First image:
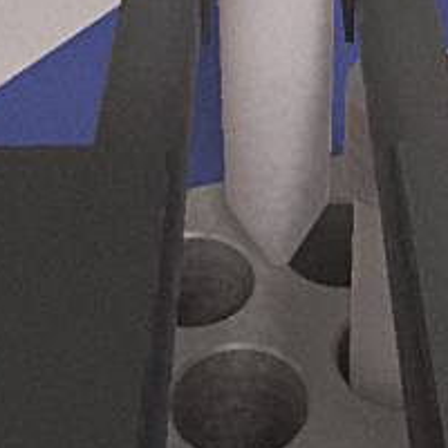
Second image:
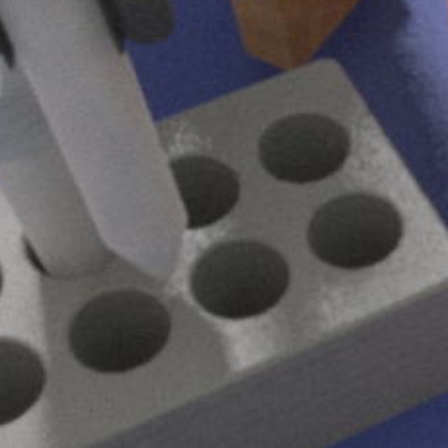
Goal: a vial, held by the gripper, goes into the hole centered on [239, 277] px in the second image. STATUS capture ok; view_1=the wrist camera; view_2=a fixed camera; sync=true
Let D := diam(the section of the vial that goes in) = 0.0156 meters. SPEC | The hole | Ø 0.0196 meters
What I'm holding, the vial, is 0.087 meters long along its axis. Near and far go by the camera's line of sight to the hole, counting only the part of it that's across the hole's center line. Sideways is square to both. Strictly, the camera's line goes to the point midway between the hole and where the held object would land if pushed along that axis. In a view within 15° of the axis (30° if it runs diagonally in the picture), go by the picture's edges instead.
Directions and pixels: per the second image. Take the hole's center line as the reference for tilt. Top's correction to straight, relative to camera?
3.7° toward the camera.
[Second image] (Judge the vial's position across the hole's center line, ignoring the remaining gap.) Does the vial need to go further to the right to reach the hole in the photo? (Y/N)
Y
